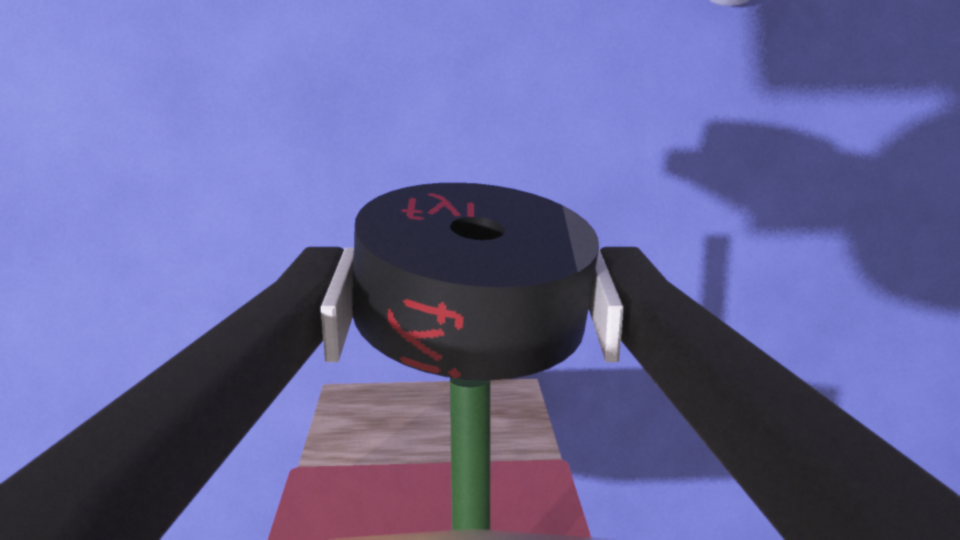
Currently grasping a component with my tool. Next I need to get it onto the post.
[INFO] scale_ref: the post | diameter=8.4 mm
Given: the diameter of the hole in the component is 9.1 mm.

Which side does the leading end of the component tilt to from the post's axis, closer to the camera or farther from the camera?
farther
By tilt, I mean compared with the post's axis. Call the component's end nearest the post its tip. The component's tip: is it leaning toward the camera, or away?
away
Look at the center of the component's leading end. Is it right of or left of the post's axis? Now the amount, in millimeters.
left, 0.1 mm
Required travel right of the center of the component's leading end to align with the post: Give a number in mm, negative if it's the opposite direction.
0.1
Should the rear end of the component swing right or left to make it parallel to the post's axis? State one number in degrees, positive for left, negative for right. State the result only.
5
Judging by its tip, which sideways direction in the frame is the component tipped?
Left
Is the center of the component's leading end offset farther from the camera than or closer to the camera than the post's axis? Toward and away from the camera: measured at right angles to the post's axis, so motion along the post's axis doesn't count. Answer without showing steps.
closer
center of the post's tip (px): x=470, y=379
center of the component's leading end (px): x=468, y=314
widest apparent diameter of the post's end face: 41 px
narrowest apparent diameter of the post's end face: 16 px
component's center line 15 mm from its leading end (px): x=476, y=236
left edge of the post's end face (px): x=449, y=379
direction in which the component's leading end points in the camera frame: [-0.09, 0.89, 0.46]
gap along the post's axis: 21.2 mm
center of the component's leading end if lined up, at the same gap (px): x=469, y=279
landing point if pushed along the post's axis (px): x=469, y=425
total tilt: 13 degrees
